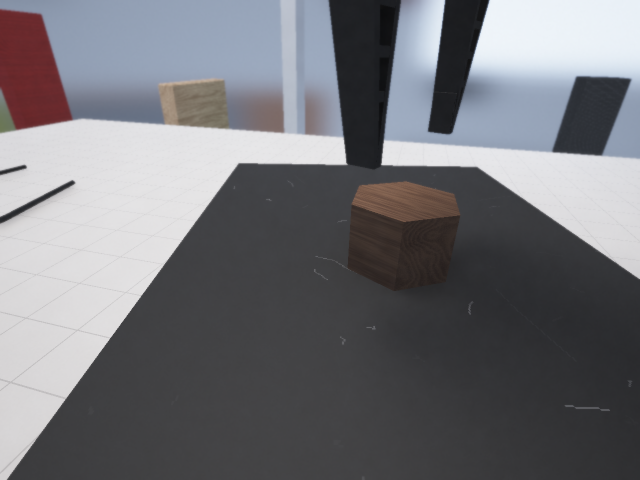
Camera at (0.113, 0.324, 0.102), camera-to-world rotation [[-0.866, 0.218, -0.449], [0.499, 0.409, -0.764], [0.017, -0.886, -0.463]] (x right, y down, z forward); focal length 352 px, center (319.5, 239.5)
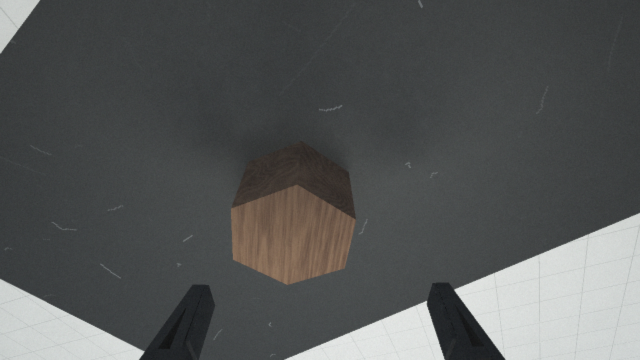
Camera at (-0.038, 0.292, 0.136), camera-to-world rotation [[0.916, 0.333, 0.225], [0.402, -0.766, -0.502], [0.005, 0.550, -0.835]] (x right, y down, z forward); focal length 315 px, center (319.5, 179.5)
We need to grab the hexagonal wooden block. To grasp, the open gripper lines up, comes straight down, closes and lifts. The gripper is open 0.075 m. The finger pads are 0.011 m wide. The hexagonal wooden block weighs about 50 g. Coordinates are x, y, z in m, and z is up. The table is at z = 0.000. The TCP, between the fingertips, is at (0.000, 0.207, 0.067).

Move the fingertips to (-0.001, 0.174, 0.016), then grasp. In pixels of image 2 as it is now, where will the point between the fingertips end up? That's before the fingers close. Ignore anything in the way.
(293, 248)

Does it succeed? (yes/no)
no

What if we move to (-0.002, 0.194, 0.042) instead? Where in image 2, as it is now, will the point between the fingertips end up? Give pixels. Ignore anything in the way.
(304, 262)

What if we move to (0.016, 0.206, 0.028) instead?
(352, 233)

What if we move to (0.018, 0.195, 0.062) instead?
(352, 312)

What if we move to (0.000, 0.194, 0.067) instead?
(306, 314)
